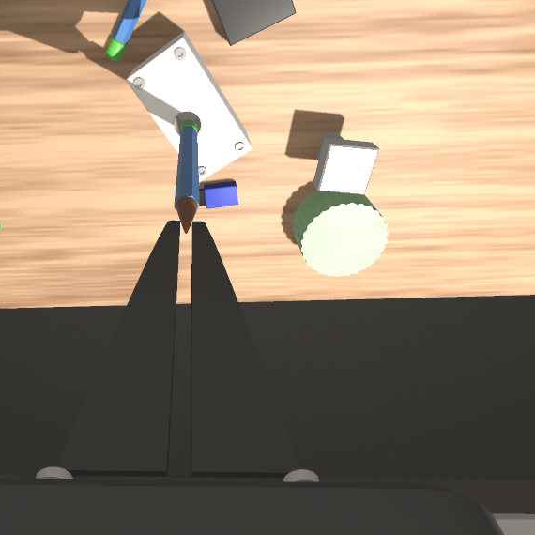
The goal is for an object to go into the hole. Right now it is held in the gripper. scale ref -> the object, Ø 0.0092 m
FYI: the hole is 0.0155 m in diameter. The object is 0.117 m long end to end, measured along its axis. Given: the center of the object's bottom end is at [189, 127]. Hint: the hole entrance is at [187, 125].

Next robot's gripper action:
It's lined up and straight, so push it straight in.
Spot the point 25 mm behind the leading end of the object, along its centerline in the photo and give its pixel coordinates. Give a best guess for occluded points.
[188, 141]
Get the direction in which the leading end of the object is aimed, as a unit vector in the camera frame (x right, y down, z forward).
[-0.01, -0.51, 0.86]
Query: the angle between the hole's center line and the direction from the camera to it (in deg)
15.8
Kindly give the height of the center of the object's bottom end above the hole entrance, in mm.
3.7
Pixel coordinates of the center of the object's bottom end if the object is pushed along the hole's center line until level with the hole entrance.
[189, 125]
